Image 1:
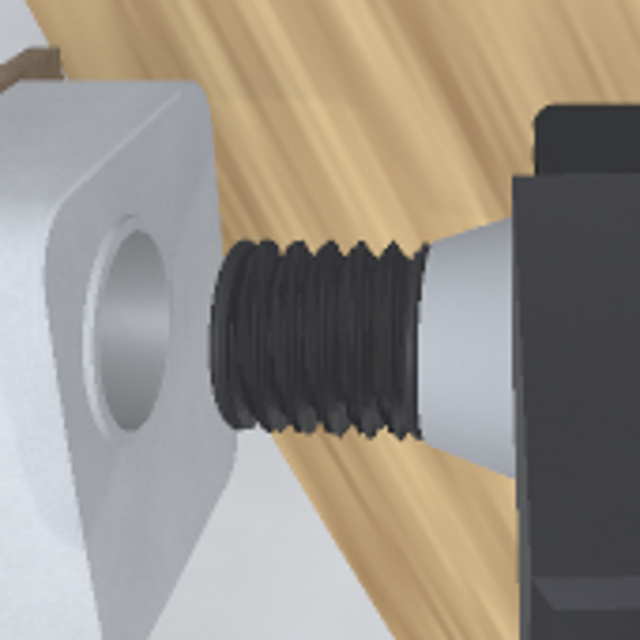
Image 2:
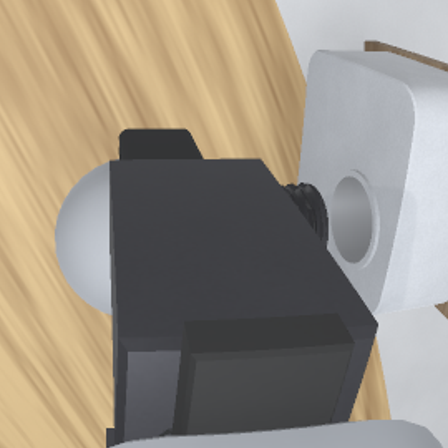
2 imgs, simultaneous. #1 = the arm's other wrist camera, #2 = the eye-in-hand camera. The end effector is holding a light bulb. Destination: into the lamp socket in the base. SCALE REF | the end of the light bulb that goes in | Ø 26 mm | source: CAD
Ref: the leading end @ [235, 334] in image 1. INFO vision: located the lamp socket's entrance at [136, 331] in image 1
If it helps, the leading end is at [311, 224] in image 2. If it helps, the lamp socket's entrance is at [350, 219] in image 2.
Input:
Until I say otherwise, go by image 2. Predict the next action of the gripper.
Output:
It's lined up and straight, so push it straight in.
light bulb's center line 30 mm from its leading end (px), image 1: [463, 343]
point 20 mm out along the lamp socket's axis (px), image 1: [280, 339]
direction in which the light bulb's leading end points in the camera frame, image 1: [-0.98, -0.02, 0.18]
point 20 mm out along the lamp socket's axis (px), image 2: [293, 224]
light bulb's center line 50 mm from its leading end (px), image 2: [152, 236]
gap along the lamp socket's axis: 14.0 mm
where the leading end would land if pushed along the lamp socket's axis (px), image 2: [350, 221]
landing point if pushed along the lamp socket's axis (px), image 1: [136, 328]
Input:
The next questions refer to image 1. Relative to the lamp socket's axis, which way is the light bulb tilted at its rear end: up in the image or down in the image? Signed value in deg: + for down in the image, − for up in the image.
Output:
0
